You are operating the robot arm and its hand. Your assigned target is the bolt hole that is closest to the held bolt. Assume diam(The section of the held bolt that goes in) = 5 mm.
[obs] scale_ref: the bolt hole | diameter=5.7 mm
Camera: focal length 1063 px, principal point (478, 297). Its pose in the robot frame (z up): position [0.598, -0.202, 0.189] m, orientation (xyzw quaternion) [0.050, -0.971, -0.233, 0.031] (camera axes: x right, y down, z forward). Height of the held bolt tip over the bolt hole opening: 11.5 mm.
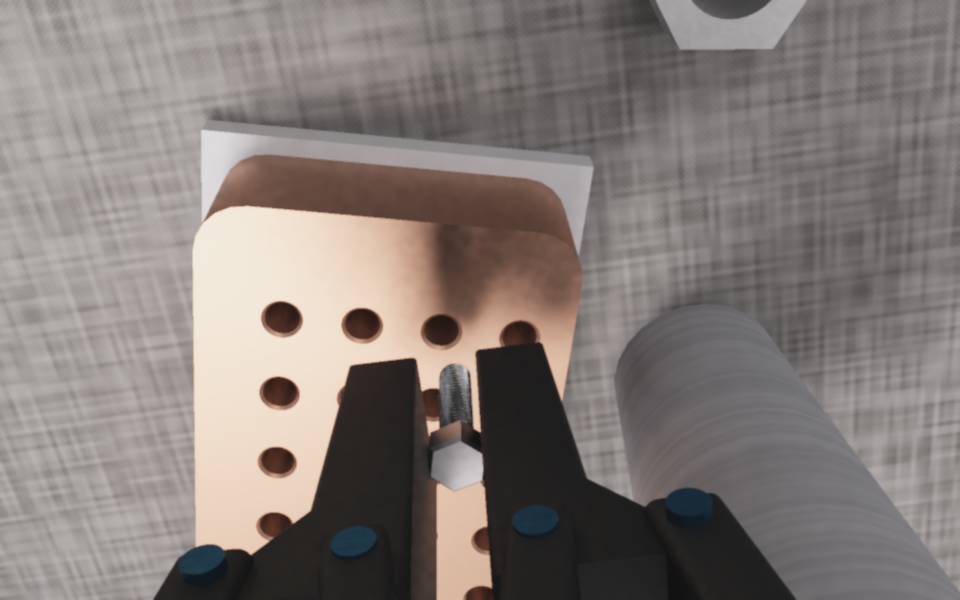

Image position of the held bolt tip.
(454, 376)
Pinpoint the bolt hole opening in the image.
(441, 332)
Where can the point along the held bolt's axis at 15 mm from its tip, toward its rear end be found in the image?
(456, 430)
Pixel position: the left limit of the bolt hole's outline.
(423, 332)
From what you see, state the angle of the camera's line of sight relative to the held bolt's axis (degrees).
29.8
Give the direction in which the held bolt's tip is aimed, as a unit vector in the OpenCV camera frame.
[-0.04, -0.43, 0.90]
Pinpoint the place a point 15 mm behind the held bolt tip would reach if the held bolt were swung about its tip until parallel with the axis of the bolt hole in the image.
(456, 432)
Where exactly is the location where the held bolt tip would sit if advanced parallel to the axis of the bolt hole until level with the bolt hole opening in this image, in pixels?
(453, 339)
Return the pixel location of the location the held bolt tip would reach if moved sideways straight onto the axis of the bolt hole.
(441, 368)
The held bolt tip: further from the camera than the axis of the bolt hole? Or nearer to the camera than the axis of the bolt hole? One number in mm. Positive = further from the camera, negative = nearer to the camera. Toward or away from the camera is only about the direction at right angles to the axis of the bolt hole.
1.4
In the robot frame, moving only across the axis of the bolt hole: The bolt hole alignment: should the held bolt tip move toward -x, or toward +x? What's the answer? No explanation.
+x
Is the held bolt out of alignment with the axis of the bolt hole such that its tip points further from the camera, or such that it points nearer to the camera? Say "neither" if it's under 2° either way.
neither
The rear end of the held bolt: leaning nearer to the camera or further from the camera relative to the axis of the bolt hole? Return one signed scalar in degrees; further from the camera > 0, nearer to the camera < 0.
-1.5
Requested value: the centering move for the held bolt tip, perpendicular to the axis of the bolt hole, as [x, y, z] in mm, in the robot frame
[2.1, -1.2, 0.0]
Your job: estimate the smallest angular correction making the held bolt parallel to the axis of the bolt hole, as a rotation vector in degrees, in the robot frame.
[-1, 0, 0]
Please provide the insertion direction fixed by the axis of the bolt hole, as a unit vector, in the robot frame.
[0.00, 0.00, -1.00]
